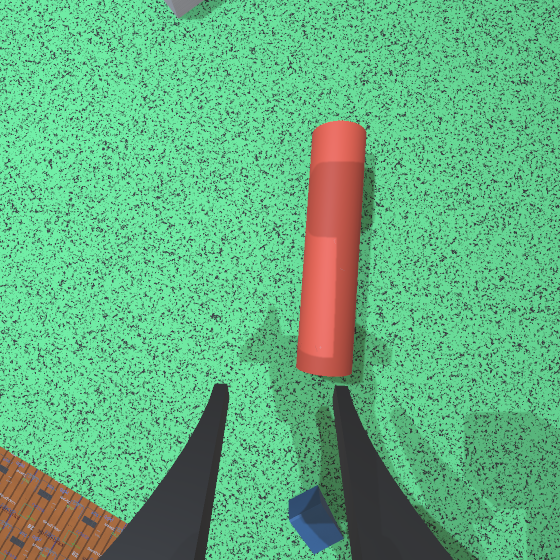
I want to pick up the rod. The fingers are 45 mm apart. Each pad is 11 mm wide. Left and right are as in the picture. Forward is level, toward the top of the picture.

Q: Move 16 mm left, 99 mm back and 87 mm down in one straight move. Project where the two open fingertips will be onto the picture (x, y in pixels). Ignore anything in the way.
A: [226, 496] and [291, 497]

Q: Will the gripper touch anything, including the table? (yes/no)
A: no

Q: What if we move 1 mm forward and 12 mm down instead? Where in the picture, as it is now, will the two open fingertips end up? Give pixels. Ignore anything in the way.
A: [233, 379] and [329, 381]

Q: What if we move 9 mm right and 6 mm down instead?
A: [250, 386] and [351, 388]

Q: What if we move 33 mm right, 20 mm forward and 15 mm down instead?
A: [302, 338] and [396, 340]

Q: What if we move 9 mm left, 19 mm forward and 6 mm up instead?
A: [203, 347] and [313, 349]

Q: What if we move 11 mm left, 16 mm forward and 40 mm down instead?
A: [220, 338] and [300, 339]

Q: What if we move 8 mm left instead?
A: [210, 389] and [315, 391]

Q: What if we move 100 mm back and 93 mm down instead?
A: [250, 491] and [313, 492]

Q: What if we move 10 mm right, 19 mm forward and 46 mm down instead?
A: [260, 333] and [337, 334]
